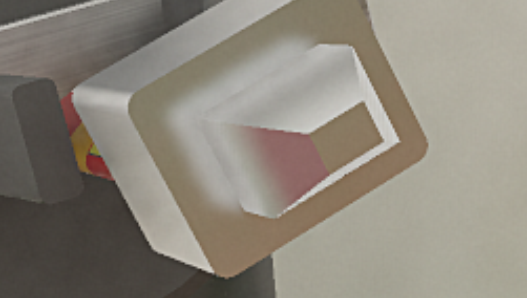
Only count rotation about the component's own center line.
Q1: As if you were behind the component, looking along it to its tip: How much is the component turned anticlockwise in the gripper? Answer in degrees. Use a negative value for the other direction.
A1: -14
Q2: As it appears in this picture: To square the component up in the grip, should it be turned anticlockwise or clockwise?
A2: clockwise
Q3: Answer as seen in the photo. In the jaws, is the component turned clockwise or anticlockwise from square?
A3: anticlockwise
